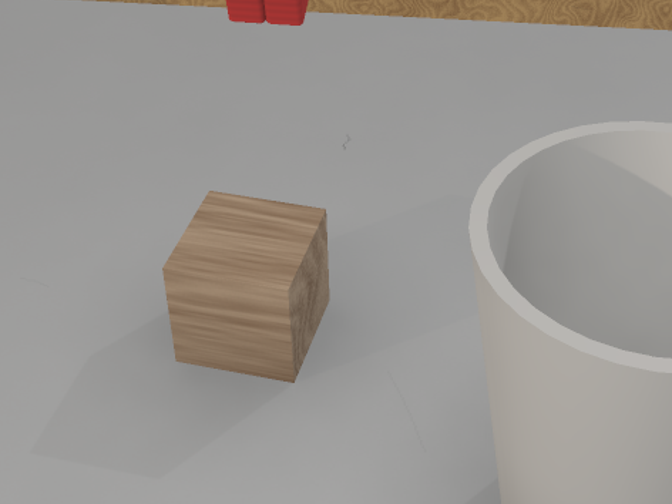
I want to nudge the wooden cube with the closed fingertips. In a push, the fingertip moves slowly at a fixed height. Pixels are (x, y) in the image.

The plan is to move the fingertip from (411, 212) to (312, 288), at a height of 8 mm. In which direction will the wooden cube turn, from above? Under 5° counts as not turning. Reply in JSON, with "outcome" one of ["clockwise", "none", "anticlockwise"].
{"outcome": "clockwise"}
